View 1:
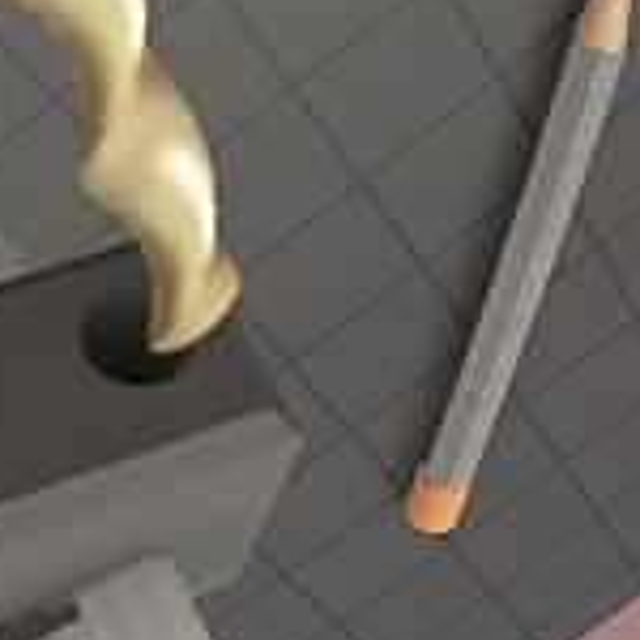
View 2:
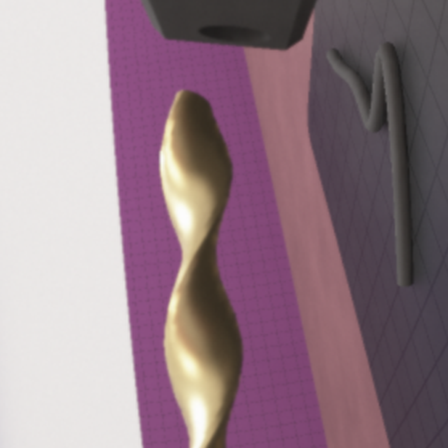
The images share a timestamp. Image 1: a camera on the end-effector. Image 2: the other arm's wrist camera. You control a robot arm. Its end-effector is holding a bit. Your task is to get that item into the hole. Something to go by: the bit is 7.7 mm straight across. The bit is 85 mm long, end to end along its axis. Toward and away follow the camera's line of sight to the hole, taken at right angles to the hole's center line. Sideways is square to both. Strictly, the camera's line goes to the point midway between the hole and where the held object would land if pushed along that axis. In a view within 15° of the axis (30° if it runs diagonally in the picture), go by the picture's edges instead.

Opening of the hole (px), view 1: [136, 335]
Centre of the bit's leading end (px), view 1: [194, 308]
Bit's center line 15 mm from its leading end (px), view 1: [145, 174]
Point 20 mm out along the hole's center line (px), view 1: [186, 161]
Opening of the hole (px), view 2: [234, 34]
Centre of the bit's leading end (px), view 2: [194, 105]
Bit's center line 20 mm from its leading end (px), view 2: [201, 279]
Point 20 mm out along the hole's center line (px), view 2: [216, 212]
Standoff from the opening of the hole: 8.3 mm
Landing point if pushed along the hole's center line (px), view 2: [202, 33]
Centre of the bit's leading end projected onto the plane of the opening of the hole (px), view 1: [173, 374]
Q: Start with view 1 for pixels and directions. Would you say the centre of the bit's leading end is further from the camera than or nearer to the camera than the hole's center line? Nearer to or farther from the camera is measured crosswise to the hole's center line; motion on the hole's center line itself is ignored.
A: Nearer
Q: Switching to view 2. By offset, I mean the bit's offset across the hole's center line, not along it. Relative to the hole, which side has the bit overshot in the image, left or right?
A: Left
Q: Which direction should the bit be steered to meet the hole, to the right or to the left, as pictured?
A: It should be steered to the right.
